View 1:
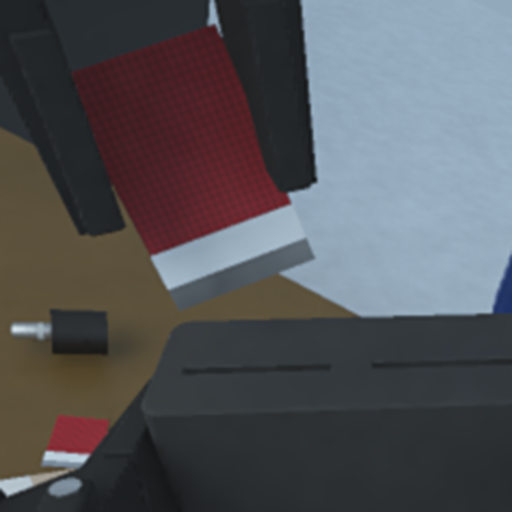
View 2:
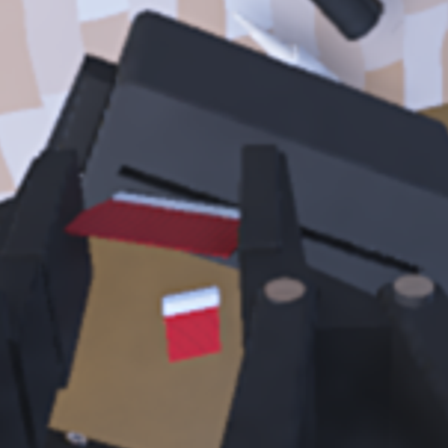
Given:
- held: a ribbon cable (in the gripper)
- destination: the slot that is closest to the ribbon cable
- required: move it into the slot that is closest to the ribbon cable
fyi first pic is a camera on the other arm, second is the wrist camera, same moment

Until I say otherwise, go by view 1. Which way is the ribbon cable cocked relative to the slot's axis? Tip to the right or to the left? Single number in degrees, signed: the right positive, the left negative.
13
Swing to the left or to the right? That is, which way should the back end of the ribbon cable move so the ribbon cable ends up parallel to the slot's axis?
right
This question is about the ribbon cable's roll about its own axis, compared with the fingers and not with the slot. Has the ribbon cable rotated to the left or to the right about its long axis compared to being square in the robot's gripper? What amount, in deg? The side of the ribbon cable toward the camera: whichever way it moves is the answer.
left, 9°
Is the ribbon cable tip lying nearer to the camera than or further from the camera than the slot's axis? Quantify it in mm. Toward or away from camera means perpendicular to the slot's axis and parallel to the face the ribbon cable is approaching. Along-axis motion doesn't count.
further, 5 mm
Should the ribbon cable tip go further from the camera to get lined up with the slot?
no
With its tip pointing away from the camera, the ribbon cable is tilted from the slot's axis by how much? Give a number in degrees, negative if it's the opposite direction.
-16
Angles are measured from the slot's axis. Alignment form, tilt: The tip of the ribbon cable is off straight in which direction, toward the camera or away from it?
The tip is off straight by 16° toward the camera.
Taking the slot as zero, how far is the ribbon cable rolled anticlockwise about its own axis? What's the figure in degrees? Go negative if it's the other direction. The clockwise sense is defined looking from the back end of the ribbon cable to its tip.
16
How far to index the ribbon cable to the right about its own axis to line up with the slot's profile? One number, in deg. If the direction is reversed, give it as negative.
-16
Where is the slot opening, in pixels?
(257, 368)
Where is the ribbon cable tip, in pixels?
(248, 284)
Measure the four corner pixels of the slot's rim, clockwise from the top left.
(184, 367), (331, 362), (330, 369), (182, 373)
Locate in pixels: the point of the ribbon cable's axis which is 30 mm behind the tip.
(164, 108)
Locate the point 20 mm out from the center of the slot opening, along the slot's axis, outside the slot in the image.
(235, 270)
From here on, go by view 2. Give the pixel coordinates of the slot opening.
(190, 193)
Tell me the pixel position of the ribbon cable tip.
(199, 202)
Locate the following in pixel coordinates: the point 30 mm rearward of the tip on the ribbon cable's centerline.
(154, 232)
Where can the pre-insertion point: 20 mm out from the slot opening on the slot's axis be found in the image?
(187, 243)
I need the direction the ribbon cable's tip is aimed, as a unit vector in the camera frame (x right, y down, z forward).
[0.08, -0.19, 0.98]
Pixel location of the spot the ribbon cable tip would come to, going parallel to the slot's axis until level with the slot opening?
(201, 169)
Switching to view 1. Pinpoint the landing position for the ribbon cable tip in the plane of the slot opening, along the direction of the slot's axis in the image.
(262, 351)
